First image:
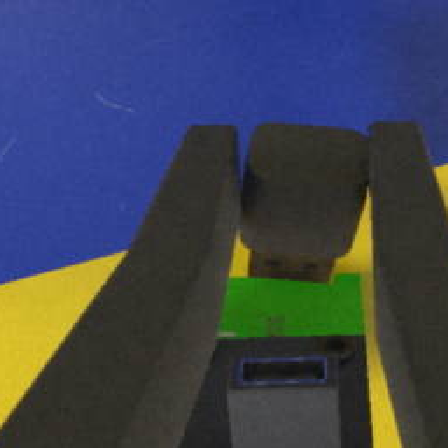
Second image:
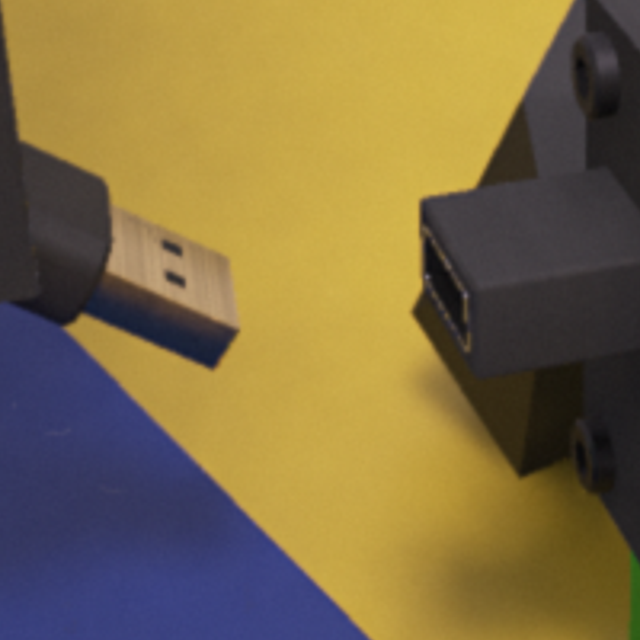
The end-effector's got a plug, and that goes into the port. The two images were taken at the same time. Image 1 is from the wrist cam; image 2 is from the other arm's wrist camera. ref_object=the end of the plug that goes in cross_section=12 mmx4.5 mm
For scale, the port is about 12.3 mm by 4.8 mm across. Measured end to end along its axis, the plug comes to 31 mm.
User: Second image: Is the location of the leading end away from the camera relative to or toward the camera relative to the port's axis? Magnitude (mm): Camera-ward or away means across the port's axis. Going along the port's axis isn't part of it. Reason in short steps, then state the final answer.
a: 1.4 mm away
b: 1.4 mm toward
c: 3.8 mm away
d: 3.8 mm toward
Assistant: The second image: leading end at (223, 314), port at (445, 287)
The first image: leading end at (289, 266), port at (283, 370)
Let g be the gap along the axis, d the offset away from the second image's camera, and s the offset downward in the second image
s ≈ -0.9 mm
In the second image it looks 18.0 mm out along the axis: 0.97 g + 0.23 d = 18.0
In the first image it looks 1.7 mm across the axis (right is positive): 0.9 d - 0.44 s = 1.7
Solving: g = 18.2 mm, d = 1.4 mm
Final answer: a
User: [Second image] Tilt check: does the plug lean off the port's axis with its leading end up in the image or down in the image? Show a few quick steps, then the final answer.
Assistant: Leading end at (223, 314)
10 mm back along its center line: (112, 264)
If it were straight, that would be at (101, 335)
The difference has a component of 68.0 px up in the image
At about 12.77 px/mm, that's 68.0 / 12.77 = 5.3 mm
Its tail end leans asin(5.3 / 10) = 32° that way, so its leading end points down in the image
Final answer: down
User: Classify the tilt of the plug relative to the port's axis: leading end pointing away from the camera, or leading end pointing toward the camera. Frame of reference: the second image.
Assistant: away
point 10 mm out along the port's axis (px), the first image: (280, 314)
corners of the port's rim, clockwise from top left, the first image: (243, 361), (324, 359), (325, 380), (241, 382)
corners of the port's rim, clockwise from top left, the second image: (424, 227), (466, 297), (467, 349), (426, 278)
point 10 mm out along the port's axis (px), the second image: (326, 308)
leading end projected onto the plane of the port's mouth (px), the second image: (440, 277)
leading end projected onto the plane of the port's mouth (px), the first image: (294, 370)
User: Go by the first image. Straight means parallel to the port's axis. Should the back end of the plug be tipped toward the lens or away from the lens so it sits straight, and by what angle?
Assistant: Away from the lens, 33°
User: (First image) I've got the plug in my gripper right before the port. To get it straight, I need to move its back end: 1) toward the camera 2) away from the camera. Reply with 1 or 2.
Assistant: 2
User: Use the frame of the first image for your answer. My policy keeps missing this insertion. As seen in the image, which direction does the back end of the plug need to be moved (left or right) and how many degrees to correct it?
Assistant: Left, 5 degrees
